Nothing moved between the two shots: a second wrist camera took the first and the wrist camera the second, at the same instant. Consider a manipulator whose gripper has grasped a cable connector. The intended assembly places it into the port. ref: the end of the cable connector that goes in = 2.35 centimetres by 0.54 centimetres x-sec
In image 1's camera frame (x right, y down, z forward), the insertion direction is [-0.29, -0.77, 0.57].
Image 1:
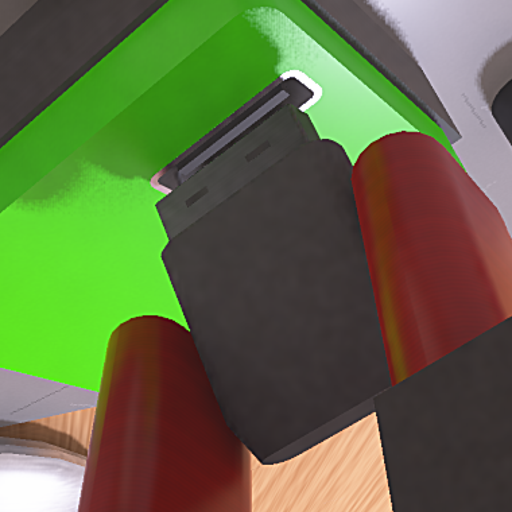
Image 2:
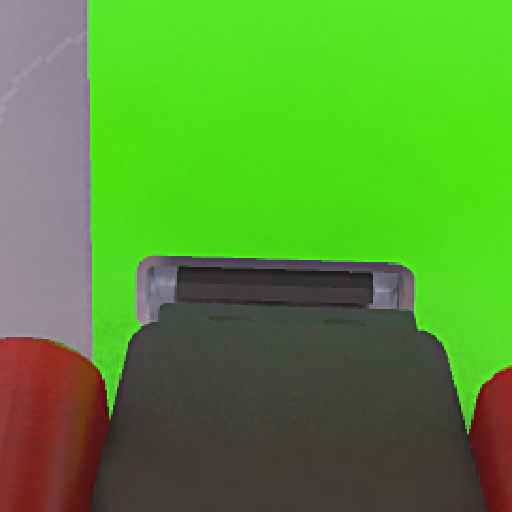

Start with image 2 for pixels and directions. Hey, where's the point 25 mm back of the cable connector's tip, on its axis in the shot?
(287, 478)
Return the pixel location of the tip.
(286, 333)
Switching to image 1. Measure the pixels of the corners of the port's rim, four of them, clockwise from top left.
(154, 181), (291, 73), (317, 94), (183, 196)
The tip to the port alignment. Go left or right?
right
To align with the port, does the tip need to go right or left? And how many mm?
right, 1.7 mm
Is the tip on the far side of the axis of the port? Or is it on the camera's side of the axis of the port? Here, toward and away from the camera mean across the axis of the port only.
camera's side
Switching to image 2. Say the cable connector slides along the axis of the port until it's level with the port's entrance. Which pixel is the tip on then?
(286, 311)
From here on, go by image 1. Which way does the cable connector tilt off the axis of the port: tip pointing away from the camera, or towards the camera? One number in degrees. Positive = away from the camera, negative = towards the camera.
-8
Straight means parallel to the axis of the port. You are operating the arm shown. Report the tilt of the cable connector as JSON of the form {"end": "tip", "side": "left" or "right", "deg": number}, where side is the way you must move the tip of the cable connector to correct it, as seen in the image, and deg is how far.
{"end": "tip", "side": "right", "deg": 3}
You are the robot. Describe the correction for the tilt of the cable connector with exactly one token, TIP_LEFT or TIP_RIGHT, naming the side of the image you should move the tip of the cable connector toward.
TIP_RIGHT
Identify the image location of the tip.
(229, 160)
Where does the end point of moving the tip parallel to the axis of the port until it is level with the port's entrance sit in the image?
(221, 139)
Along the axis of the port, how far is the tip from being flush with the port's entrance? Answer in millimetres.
3.7 mm
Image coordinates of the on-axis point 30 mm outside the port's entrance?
(307, 325)
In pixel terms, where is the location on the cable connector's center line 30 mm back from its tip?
(322, 362)
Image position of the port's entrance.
(234, 138)
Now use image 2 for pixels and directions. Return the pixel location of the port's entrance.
(274, 297)
